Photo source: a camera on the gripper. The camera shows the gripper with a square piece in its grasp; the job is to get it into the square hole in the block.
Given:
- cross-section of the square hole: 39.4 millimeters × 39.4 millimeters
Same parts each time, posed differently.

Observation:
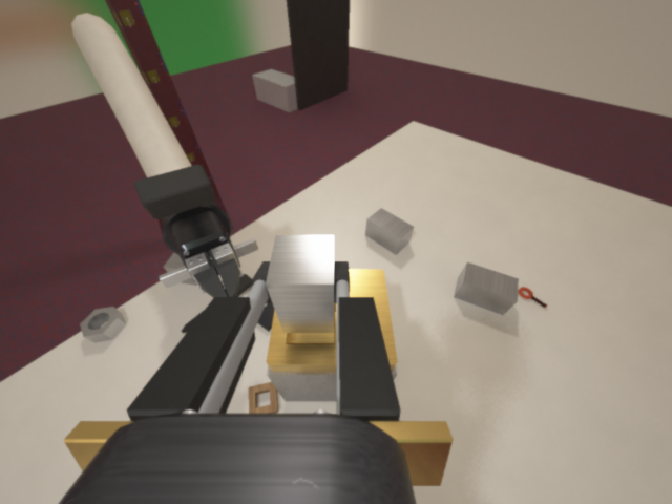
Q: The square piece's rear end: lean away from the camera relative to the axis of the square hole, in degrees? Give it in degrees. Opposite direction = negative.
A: 0.0
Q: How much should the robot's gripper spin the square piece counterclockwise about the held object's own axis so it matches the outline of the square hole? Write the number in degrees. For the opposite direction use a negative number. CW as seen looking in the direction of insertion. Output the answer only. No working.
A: 0.0
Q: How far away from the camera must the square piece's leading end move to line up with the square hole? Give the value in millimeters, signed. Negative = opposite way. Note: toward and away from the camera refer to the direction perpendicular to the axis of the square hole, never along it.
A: 0.0
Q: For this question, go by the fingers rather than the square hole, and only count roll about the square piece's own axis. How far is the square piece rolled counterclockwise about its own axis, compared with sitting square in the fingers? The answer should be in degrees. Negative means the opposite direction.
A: 0.0
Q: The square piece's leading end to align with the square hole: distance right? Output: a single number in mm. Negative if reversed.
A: 0.0
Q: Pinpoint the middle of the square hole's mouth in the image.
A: [312, 320]
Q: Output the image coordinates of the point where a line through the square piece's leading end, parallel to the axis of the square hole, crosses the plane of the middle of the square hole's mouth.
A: [312, 320]

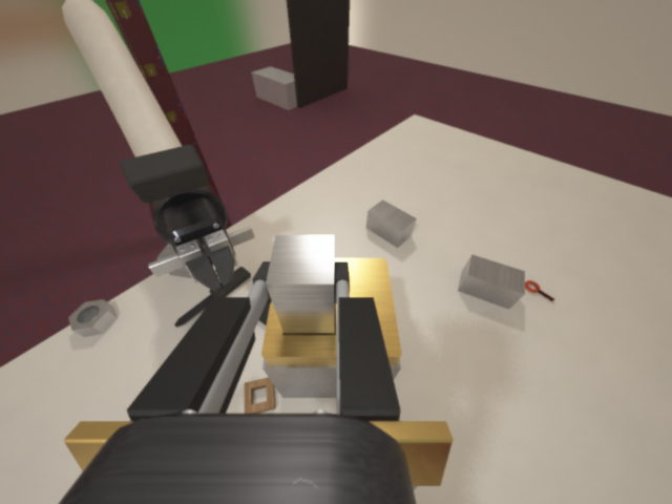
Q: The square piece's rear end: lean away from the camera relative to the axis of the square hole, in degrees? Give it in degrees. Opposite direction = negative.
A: 0.1
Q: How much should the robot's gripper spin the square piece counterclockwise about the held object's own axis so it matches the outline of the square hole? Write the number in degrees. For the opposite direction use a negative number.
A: 0.0
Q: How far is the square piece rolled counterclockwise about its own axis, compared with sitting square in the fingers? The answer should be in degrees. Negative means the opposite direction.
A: 0.0
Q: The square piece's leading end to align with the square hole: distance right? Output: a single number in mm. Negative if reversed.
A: 0.1
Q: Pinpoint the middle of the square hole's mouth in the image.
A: [310, 311]
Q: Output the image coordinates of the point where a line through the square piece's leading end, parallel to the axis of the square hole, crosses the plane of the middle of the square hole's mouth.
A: [310, 311]

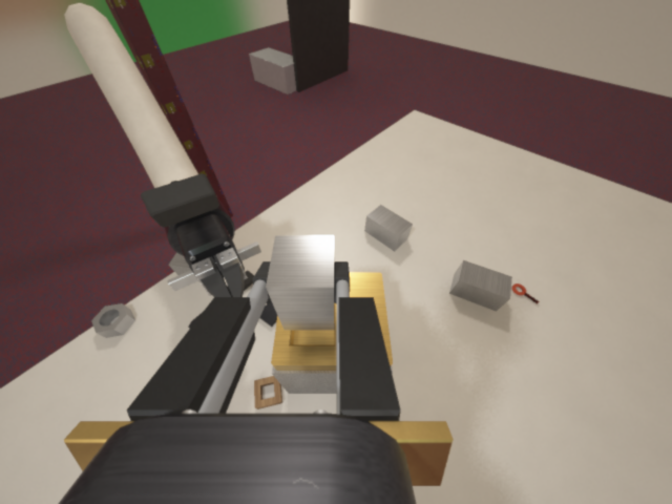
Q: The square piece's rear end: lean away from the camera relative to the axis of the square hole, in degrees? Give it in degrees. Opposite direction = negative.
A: 0.0
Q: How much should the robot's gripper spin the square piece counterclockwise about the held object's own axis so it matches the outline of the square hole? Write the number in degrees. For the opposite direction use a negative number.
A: 0.0
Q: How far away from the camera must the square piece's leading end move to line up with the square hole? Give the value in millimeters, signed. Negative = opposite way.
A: -0.1
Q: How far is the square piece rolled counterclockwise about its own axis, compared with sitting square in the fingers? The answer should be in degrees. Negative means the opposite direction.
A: 0.0
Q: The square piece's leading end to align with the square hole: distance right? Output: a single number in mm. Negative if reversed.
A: -0.1
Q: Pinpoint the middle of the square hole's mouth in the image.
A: [313, 323]
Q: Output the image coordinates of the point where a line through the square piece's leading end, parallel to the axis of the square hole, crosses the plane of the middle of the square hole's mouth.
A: [313, 323]

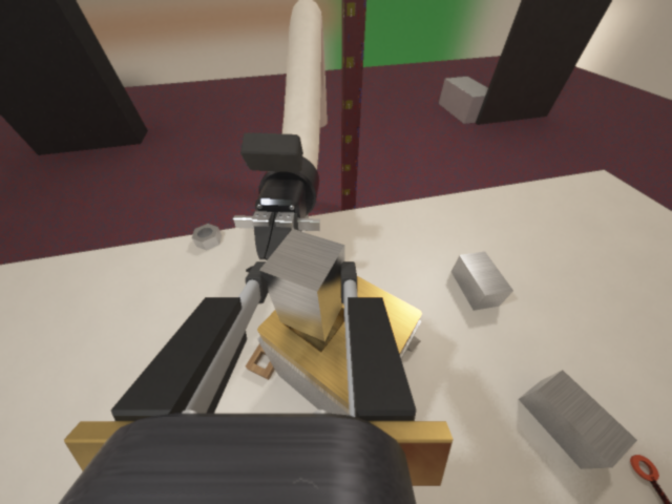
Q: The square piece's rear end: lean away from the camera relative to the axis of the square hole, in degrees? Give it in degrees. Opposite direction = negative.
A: 0.9
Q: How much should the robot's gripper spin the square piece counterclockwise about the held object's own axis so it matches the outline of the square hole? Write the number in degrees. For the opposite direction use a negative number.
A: -11.4
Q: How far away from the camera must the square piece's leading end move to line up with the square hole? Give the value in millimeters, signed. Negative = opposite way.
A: -1.9
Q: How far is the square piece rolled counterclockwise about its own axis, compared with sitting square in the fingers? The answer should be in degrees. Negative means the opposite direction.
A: -24.5
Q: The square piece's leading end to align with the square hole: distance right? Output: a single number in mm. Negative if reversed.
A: 1.8
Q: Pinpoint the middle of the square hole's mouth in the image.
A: [317, 318]
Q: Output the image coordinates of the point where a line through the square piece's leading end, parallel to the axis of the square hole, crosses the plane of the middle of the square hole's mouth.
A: [314, 316]

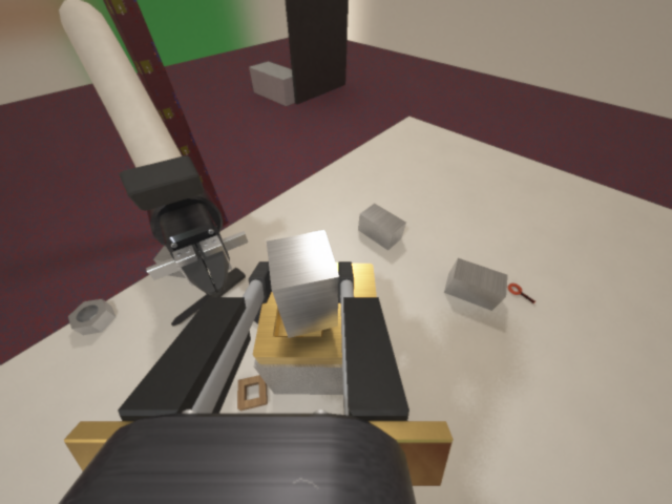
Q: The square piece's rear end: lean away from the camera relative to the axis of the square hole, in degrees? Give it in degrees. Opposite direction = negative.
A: 1.1
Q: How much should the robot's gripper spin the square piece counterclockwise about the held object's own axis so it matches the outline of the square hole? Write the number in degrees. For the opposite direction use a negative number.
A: -14.2
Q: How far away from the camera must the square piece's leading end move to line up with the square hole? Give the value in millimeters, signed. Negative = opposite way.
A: 6.7
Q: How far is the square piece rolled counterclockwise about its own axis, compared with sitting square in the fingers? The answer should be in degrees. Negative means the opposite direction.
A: 14.2
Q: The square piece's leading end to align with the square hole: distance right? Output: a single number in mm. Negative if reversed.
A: -8.2
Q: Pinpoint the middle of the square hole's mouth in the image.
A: [299, 313]
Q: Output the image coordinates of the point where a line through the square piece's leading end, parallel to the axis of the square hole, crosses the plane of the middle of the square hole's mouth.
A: [310, 319]

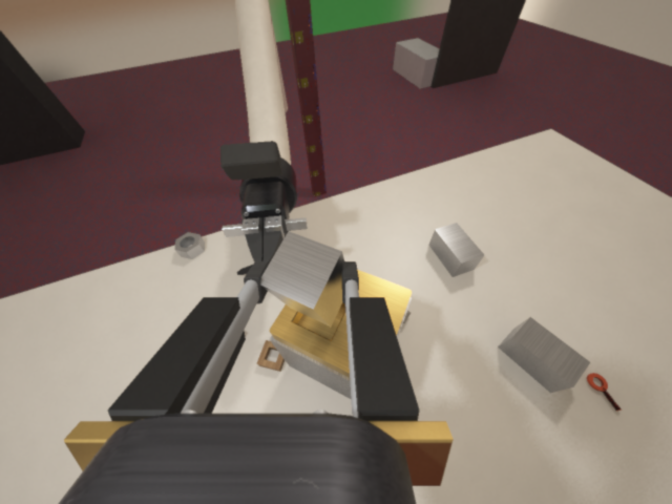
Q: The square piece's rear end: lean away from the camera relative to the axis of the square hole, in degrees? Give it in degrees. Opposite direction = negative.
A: -10.3
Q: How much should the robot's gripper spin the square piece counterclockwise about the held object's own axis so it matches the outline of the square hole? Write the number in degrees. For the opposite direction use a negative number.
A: 0.3
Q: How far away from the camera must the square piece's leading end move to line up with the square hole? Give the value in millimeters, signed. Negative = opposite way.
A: -1.7
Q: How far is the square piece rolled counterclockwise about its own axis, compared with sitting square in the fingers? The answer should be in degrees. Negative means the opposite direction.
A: -25.4
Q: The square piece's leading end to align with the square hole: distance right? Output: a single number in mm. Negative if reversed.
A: -1.8
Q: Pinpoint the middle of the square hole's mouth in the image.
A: [321, 311]
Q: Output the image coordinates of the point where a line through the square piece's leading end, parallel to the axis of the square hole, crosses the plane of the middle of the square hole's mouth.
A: [322, 309]

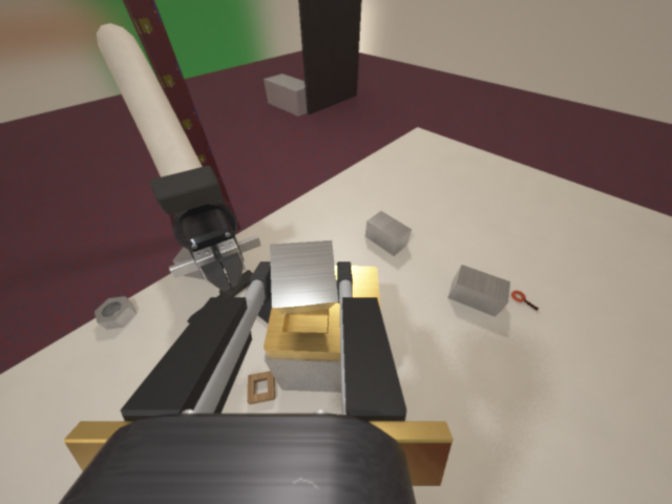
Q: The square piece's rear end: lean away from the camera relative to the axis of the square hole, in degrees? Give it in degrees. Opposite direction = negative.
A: -25.6
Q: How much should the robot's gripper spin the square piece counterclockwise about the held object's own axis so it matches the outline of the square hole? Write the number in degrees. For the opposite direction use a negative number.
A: -9.5
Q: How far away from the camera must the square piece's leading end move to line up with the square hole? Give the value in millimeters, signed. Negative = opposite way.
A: -3.8
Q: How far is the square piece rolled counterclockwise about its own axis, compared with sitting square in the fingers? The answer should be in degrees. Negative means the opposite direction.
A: 6.0
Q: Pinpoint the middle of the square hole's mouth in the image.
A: [307, 311]
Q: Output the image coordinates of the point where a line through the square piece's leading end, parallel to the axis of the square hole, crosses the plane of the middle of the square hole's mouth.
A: [307, 308]

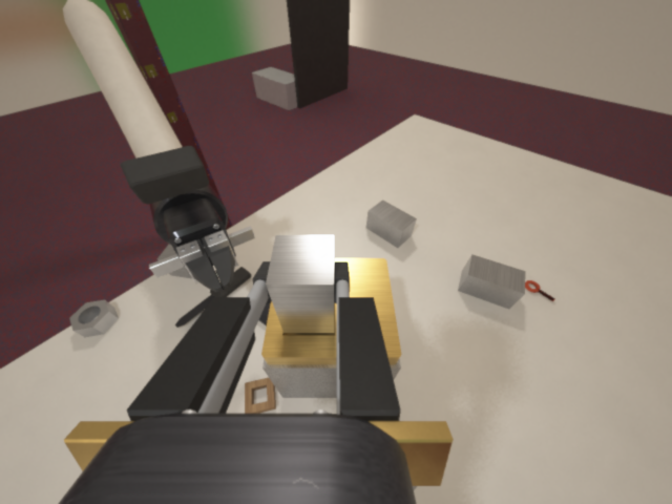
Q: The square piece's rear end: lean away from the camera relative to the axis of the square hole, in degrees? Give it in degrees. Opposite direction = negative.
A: -0.1
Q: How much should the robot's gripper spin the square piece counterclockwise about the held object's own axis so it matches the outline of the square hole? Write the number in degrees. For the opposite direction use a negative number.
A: 0.0
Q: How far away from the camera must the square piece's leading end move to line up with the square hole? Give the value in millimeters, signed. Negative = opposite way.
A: 0.0
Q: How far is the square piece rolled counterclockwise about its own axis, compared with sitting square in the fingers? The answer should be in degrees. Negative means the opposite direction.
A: 0.0
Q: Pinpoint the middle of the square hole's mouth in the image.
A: [310, 311]
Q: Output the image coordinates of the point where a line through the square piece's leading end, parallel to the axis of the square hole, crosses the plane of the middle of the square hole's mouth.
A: [310, 311]
